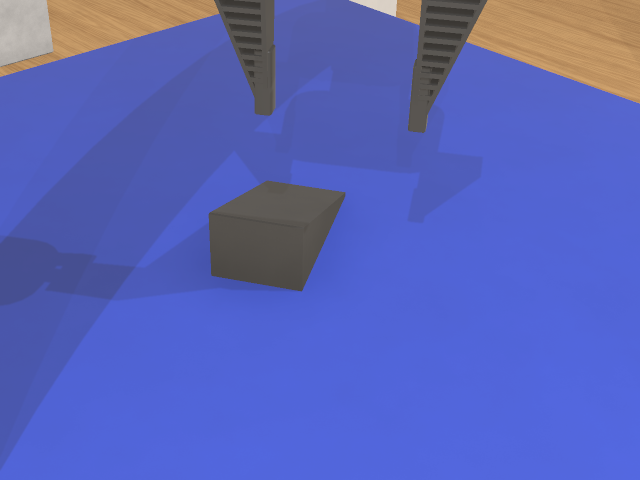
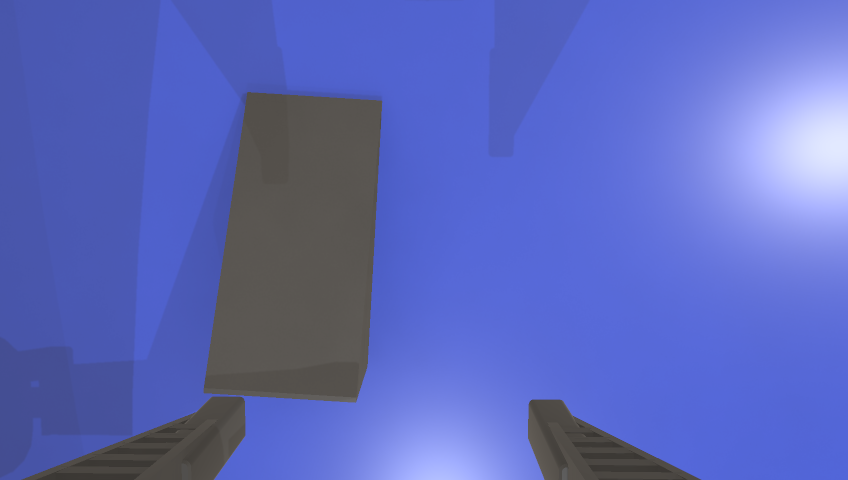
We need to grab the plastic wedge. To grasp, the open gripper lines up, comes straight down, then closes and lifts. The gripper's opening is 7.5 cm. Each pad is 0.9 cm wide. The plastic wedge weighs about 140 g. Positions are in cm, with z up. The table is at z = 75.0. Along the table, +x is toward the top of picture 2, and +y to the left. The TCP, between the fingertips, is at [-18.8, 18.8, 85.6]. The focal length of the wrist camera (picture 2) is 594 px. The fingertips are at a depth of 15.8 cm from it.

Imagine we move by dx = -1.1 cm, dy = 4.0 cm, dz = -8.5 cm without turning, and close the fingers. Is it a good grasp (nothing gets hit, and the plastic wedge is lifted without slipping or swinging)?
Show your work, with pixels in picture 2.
Open fingertips: [212, 362] and [394, 363]
Their height above the table: 2.1 cm
Way in: clear.
The fingers overlap it by 2.3 cm from their tips.
Width at the pads: 5.6 cm
Once gripped, the pads press on it head-on.
Weight: about 140 g
Center of mass: [300, 276], 3.5 cm horizontally from the middle of where it's gripped
The pads can hold that.
Answer: Yes

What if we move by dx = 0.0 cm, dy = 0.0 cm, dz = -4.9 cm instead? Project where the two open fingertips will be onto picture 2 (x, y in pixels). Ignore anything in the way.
[288, 361] and [503, 363]
